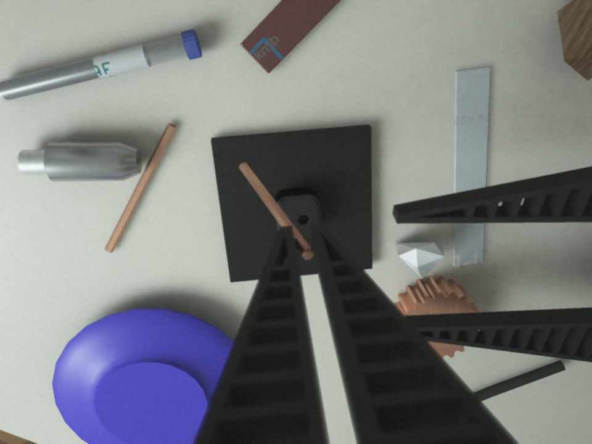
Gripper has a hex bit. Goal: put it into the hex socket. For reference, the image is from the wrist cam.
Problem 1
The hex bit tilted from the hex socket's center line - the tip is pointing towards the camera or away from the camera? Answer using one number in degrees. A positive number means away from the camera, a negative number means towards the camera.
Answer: -9
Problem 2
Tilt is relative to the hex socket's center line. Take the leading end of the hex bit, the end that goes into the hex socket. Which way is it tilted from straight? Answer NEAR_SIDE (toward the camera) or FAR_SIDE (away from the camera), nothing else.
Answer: NEAR_SIDE
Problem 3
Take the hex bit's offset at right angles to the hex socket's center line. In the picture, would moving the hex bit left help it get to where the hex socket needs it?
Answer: No
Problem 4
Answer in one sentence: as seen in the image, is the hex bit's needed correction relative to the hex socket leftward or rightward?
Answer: Its needed correction is rightward.
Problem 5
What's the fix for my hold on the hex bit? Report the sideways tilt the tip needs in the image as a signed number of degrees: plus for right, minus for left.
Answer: 17°
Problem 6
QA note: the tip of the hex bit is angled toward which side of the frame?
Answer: Left
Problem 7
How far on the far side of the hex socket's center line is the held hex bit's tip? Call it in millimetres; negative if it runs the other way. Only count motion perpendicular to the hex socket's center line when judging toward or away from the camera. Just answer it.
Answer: -29
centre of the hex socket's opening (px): [303, 220]
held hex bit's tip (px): [243, 166]
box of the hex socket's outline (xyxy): [298, 215, 309, 224]
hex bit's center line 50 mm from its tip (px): [284, 221]
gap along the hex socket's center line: 2 mm
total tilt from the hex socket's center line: 19°
